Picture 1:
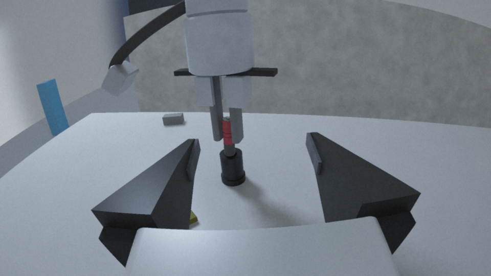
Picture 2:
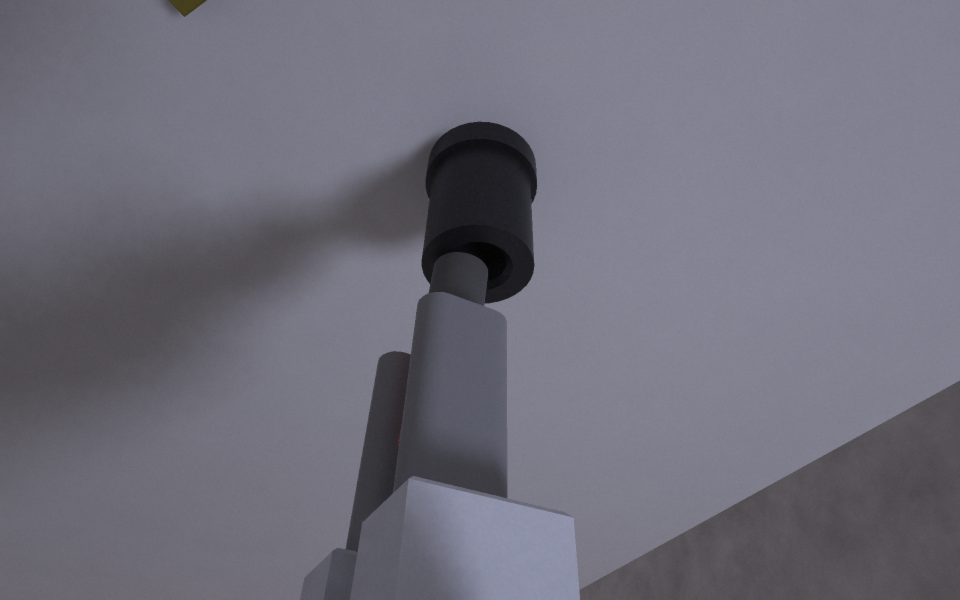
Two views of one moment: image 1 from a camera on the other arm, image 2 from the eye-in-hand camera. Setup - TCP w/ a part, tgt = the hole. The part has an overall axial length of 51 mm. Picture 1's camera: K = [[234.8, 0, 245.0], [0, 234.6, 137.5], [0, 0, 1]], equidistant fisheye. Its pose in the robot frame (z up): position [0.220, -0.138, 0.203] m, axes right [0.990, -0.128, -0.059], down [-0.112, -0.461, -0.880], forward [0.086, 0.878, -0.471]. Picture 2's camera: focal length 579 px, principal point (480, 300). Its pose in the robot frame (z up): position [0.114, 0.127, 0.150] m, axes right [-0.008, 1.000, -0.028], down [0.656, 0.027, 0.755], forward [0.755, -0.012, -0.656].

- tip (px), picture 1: (229, 153)
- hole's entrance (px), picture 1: (230, 153)
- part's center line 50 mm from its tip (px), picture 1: (228, 118)
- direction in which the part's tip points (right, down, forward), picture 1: [0.00, 0.85, 0.53]
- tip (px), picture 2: (461, 269)
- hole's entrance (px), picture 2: (477, 267)
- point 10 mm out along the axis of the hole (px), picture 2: (476, 295)
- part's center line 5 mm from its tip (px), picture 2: (458, 284)
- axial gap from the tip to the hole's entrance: 2.5 mm
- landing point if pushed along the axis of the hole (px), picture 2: (461, 262)
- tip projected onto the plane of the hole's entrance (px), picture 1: (229, 154)
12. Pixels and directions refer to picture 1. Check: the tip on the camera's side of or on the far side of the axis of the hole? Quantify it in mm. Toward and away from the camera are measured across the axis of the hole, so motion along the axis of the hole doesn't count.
camera's side, 4.3 mm
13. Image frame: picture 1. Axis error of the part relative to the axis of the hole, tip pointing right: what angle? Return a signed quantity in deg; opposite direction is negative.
-3
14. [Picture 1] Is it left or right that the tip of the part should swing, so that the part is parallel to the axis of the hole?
right
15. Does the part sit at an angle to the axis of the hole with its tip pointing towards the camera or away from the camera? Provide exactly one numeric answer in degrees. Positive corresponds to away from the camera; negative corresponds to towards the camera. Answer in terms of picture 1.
+4
